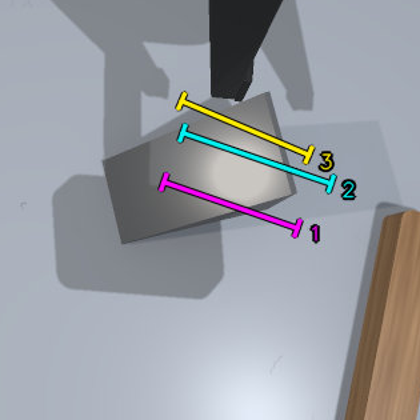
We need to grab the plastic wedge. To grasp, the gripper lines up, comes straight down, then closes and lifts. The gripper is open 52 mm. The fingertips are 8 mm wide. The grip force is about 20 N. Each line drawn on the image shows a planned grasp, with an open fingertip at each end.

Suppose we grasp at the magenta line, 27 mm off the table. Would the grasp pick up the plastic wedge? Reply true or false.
false
